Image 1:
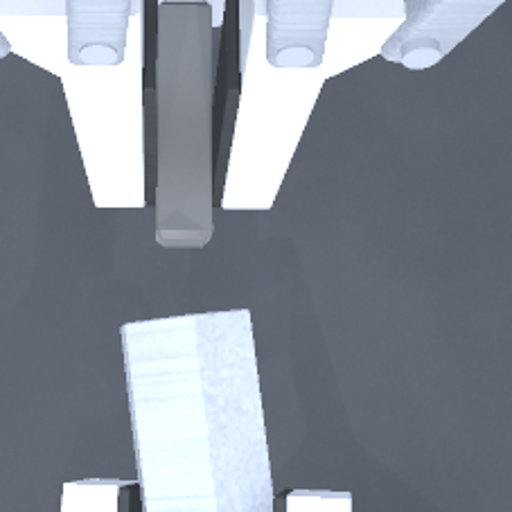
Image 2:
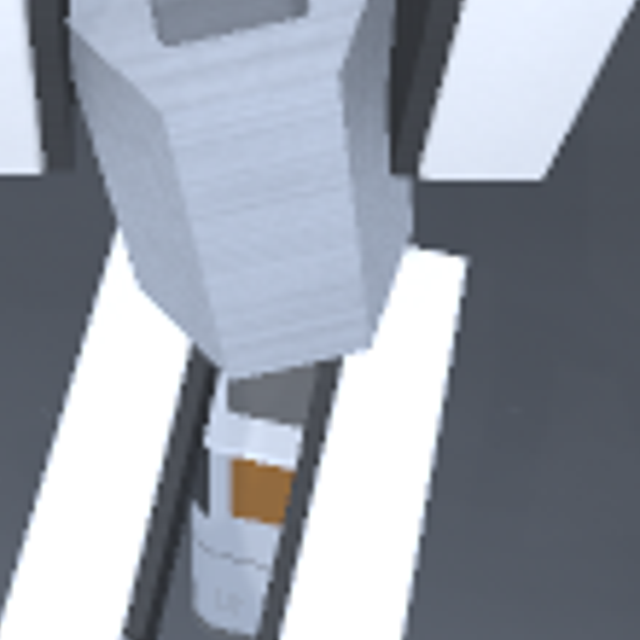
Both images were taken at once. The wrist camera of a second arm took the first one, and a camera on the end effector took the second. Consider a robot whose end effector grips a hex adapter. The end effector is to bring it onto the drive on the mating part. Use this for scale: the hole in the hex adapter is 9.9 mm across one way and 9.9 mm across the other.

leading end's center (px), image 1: (182, 317)
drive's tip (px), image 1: (183, 243)
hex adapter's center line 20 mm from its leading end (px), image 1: (198, 444)
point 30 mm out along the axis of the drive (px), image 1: (182, 420)
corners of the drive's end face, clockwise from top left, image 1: (160, 238), (207, 239), (205, 247), (160, 246)
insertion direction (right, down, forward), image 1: [0.01, -0.99, 0.15]
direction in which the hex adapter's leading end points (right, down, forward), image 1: [-0.12, -0.99, 0.09]
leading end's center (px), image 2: (275, 259)
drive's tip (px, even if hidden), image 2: (292, 219)
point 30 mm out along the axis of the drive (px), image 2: (305, 58)
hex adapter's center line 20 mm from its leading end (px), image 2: (251, 130)
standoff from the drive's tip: 13.8 mm
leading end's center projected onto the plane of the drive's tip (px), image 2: (271, 321)
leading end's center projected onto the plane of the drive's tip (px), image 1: (183, 232)

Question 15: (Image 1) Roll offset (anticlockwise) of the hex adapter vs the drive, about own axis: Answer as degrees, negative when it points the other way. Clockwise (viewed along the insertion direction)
25

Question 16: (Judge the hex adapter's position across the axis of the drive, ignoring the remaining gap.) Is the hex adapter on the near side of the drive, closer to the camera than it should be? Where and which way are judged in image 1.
Yes

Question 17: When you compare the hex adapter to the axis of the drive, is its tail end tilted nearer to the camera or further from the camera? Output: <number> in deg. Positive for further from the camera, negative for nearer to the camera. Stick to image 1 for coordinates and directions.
4

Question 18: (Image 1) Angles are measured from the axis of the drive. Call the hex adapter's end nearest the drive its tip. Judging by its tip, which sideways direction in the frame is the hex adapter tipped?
Left

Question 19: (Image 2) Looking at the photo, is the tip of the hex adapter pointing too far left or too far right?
It's pointing too far right.

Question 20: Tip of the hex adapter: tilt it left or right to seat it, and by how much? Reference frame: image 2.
Left by 7°
